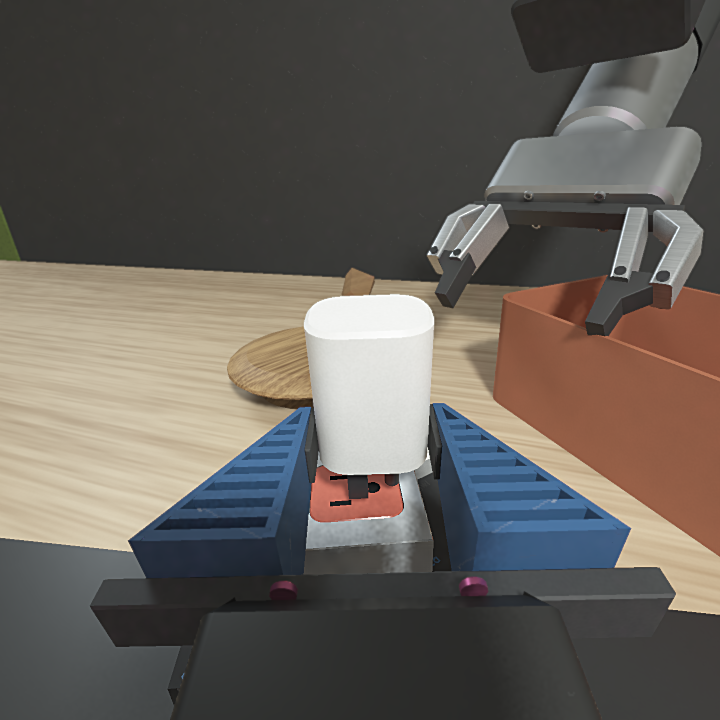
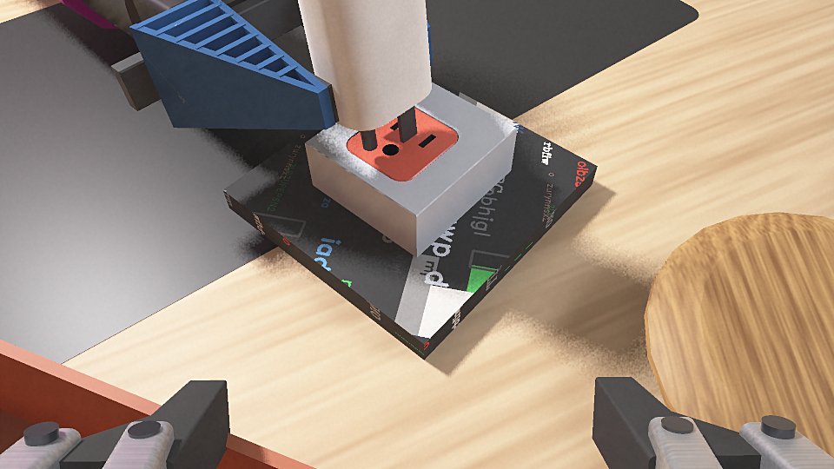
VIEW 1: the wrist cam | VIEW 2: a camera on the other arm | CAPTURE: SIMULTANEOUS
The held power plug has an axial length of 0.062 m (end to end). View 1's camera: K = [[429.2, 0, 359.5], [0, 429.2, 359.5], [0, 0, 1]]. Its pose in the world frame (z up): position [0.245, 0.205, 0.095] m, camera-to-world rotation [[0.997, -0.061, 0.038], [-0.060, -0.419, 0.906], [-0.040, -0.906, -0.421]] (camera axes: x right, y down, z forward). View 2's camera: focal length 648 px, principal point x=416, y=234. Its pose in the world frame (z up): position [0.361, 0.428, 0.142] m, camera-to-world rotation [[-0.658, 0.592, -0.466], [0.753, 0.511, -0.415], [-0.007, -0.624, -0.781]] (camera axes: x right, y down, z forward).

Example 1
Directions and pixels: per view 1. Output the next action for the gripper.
Tilt the held power plug's tail end 6° further from the camera, pivoting on its tip. Twist it 4° anticlockwise, as seen from its tail end. Move the held power plug 6.5 mm to the left and 2.0 mm further from the camera. Then slide it straight in.
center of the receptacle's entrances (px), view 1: x=355, y=488
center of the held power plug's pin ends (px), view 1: x=374, y=482
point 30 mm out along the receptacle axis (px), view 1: x=351, y=414
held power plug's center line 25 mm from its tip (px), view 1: x=372, y=423
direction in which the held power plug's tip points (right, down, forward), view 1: [0.04, 0.86, 0.51]
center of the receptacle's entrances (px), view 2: x=402, y=140
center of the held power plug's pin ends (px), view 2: x=383, y=138
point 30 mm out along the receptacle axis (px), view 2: x=400, y=65
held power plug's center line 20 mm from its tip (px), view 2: x=376, y=86
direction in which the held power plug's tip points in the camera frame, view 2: [0.08, 0.68, 0.73]
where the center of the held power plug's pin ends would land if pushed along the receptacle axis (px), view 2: x=384, y=147
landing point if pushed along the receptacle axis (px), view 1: x=374, y=491
